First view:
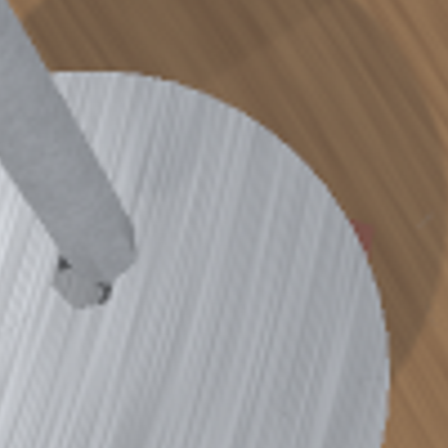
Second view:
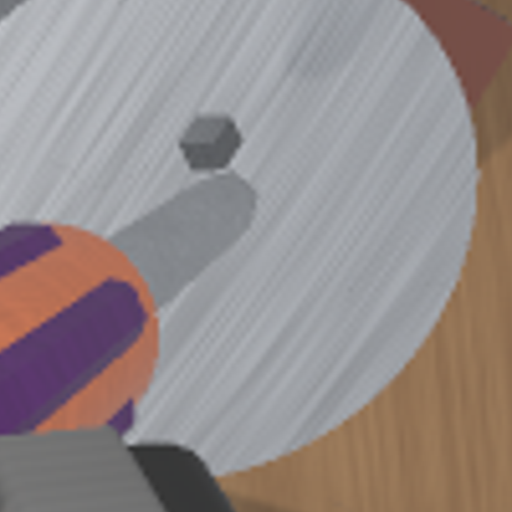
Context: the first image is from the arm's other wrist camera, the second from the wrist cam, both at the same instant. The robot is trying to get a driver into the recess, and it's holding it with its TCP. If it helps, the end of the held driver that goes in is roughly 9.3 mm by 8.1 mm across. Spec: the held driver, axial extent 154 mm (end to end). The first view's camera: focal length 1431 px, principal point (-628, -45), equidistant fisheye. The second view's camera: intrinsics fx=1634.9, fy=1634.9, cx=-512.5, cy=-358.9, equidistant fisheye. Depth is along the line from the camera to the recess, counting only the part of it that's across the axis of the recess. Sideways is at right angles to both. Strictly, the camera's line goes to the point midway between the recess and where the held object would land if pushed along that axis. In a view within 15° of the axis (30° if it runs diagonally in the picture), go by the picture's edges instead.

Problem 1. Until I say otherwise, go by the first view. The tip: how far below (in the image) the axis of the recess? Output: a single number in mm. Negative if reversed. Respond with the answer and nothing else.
2
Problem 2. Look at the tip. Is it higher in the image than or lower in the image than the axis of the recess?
lower
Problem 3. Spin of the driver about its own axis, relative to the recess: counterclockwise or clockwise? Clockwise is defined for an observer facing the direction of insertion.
counterclockwise
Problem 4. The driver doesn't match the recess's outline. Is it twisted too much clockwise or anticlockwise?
anticlockwise
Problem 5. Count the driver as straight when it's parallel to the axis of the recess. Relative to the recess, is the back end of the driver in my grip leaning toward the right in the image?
No
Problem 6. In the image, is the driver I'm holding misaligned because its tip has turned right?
Yes
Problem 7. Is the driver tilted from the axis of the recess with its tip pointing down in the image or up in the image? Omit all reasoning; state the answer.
down
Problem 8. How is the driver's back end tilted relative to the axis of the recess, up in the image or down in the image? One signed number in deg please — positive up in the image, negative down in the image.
11.5
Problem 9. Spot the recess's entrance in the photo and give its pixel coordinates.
(84, 276)
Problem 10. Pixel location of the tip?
(105, 252)
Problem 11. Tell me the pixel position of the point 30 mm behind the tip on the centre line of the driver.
(40, 145)
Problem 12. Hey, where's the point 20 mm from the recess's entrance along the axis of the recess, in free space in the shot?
(110, 234)
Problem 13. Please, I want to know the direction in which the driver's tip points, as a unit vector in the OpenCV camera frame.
[0.62, 0.54, 0.56]
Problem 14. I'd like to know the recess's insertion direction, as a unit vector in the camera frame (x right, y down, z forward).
[0.29, 0.46, 0.84]
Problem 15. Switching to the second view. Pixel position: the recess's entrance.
(210, 142)
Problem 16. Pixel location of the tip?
(226, 203)
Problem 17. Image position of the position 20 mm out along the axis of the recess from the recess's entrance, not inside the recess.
(235, 193)
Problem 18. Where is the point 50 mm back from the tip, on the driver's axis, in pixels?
(139, 269)
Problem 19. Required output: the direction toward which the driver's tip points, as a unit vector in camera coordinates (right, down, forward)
[0.58, 0.18, 0.79]
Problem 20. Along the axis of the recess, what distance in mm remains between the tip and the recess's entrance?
19 mm
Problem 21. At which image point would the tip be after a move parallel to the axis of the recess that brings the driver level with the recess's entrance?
(203, 155)
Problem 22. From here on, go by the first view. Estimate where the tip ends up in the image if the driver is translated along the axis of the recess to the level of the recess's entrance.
(81, 291)
